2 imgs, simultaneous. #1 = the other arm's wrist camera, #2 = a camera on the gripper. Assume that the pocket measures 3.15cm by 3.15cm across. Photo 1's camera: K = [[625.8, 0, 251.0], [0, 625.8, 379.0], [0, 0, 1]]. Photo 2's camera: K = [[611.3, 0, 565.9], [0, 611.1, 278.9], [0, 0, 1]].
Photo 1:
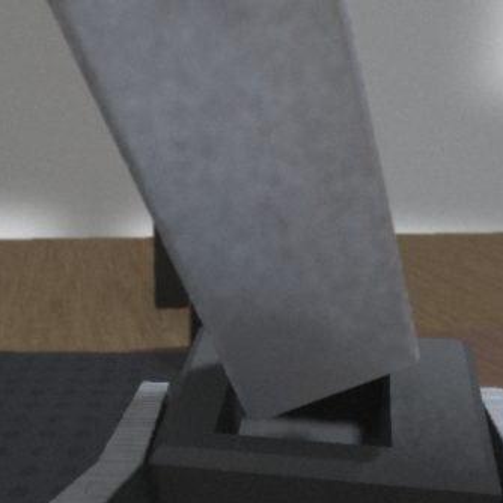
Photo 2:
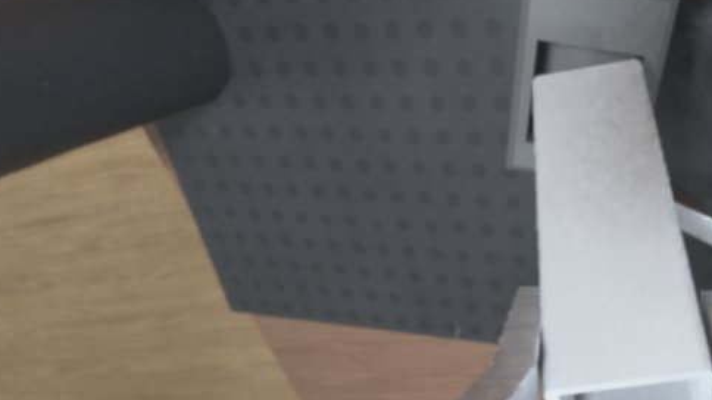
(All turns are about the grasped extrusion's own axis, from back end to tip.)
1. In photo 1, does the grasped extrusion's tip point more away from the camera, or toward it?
Away

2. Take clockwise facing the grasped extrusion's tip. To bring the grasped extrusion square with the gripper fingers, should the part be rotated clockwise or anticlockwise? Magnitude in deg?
Anticlockwise, 9 deg

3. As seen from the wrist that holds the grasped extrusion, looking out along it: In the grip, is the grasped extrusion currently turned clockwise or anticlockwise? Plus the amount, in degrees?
Anticlockwise, 9 deg
